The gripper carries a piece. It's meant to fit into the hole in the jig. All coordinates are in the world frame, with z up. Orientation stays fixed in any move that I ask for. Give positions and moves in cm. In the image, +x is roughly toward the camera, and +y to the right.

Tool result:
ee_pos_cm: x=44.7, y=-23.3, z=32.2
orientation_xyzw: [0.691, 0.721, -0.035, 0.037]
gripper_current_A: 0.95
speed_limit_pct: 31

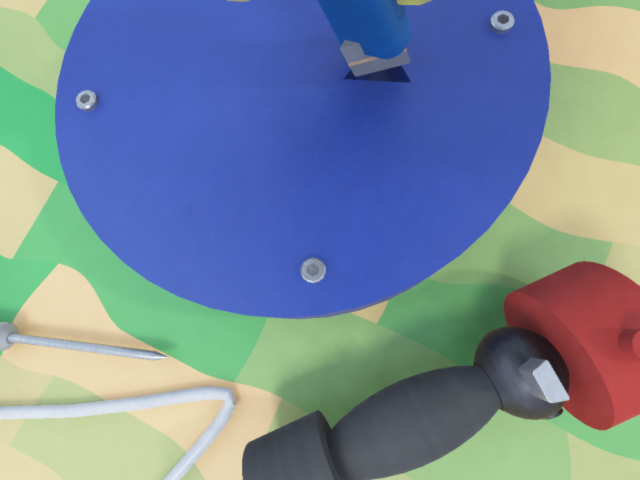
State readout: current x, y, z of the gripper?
x=44.7, y=-23.3, z=32.2

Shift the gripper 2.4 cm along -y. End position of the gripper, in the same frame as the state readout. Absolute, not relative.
x=44.7, y=-25.7, z=32.2

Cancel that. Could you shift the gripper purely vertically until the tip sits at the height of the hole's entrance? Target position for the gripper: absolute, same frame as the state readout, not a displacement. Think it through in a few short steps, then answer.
Now at x=44.7, y=-23.3, z=32.2
Move by x=0.0, y=0.0, z=-0.2
x: 44.7 + 0.0 = 44.7
y: -23.3 + 0.0 = -23.3
z: 32.2 - 0.2 = 32.0
So: x=44.7, y=-23.3, z=32.0
